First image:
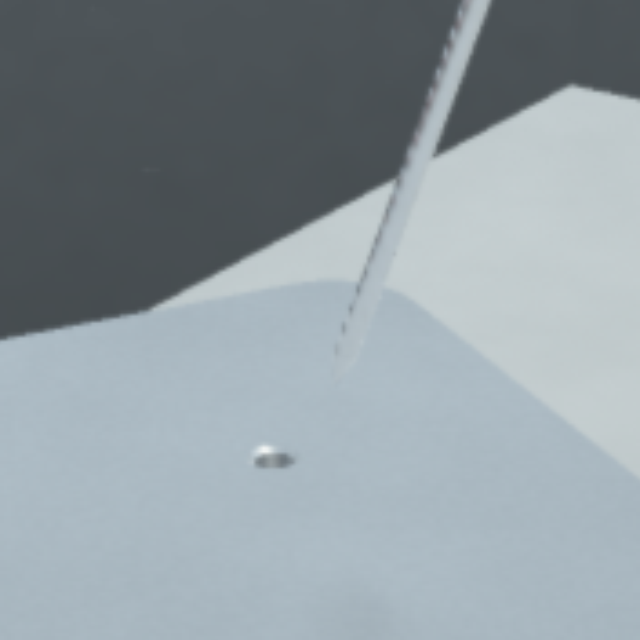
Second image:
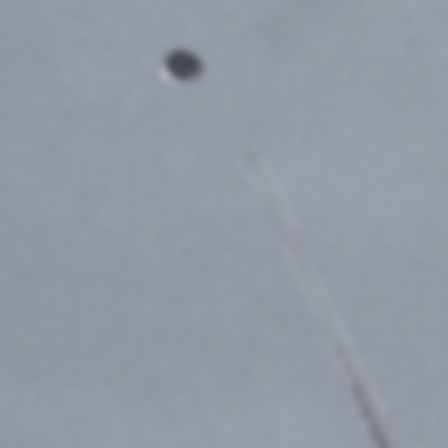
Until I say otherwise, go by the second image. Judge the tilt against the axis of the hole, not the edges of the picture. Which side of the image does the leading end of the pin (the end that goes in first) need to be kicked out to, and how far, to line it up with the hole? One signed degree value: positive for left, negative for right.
-19°
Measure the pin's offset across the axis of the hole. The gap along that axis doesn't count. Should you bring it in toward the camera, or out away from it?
In toward the camera
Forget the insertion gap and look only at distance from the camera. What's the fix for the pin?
Move it toward the camera.
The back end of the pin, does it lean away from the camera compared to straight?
No
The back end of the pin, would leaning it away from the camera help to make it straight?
Yes
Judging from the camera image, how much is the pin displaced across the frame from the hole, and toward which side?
7 mm toward the right
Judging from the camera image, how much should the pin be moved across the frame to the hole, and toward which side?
7 mm toward the left
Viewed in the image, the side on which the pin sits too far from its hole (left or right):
Right
